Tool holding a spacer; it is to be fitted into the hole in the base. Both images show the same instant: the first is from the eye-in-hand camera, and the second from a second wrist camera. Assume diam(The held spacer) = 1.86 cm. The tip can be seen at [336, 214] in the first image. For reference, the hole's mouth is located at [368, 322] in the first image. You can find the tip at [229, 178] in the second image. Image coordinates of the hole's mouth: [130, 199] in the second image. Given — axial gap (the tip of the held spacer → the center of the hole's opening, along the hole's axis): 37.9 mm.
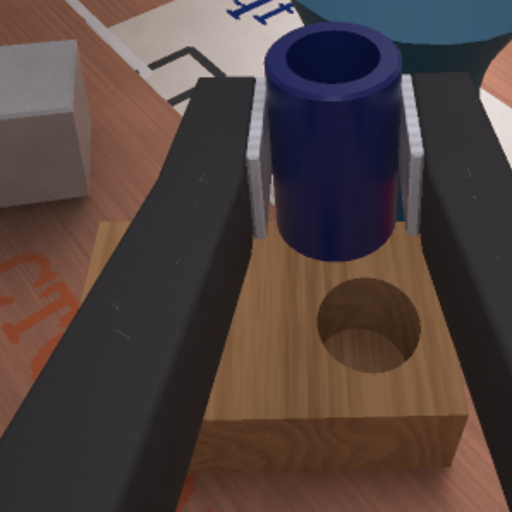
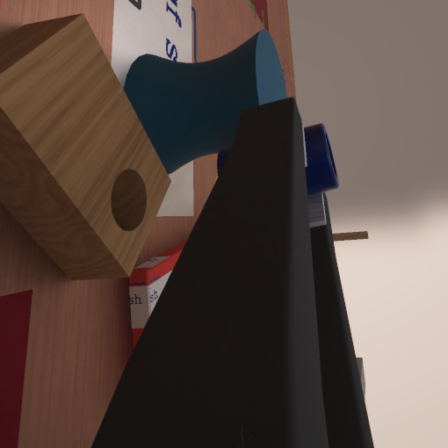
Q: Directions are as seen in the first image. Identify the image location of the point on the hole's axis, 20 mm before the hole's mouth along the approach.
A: [379, 258]
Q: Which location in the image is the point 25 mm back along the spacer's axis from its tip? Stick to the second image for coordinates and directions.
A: [314, 159]
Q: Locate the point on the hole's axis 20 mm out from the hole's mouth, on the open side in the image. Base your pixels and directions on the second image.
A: [187, 193]
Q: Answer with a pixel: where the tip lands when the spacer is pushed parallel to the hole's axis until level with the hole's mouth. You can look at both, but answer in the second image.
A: [111, 191]
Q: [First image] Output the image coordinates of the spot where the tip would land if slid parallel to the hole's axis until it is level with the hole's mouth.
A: [322, 347]
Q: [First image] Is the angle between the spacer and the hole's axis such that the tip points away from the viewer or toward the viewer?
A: toward
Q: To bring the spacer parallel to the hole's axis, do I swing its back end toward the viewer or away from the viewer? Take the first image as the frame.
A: toward
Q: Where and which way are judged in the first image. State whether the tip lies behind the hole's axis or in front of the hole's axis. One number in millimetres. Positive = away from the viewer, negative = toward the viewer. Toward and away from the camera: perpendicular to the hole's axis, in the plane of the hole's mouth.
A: -6.4
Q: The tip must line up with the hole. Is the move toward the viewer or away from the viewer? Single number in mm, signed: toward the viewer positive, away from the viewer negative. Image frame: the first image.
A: -6.4
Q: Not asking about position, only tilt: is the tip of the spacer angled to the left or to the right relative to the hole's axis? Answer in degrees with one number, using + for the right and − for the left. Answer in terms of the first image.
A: 5.2
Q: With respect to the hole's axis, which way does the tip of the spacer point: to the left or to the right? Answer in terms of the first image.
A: right
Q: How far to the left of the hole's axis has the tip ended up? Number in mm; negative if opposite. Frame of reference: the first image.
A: 8.0
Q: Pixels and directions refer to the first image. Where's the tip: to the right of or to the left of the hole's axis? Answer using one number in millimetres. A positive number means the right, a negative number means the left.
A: -8.0
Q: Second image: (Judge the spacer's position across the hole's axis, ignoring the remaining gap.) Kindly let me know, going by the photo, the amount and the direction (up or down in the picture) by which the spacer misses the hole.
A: Up, 3.2 mm
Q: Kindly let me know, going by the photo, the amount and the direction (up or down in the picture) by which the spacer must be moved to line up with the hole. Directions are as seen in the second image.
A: Down, 3.2 mm
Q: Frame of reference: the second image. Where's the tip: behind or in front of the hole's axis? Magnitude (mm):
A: in front, 9.7 mm
